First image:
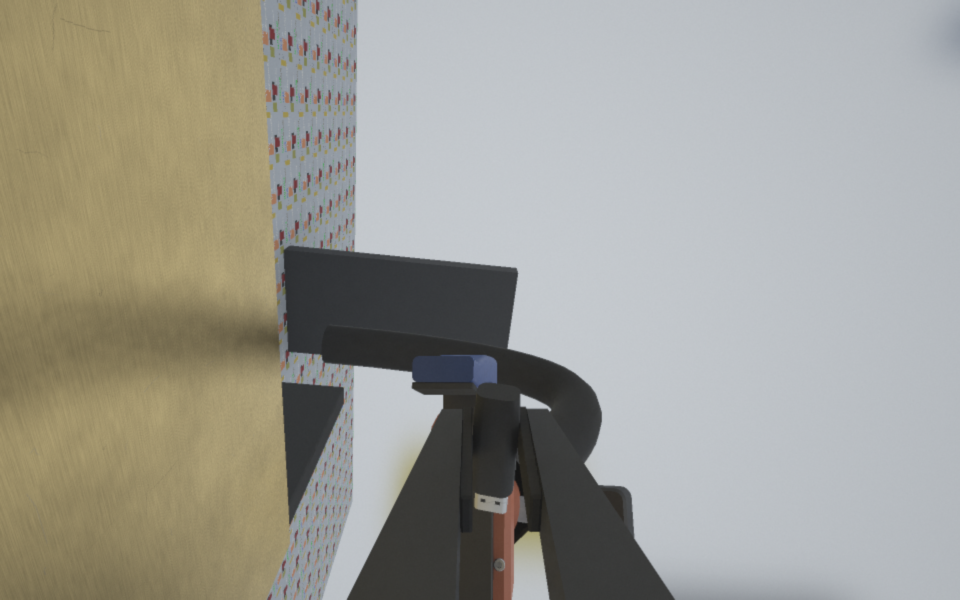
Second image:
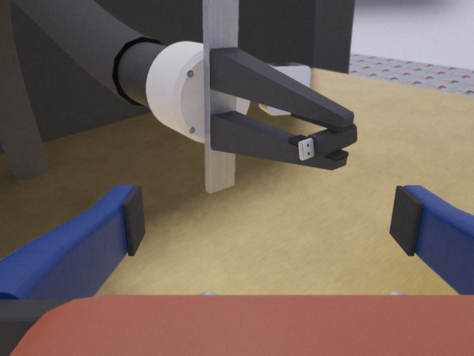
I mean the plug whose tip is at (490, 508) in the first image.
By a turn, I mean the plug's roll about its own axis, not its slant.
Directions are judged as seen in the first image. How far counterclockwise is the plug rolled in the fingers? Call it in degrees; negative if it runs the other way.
-12

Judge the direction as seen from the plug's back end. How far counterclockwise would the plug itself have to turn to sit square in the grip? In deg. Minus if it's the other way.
12

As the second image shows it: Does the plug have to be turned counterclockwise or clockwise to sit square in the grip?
Clockwise

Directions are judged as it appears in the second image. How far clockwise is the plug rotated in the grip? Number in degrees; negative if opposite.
-12
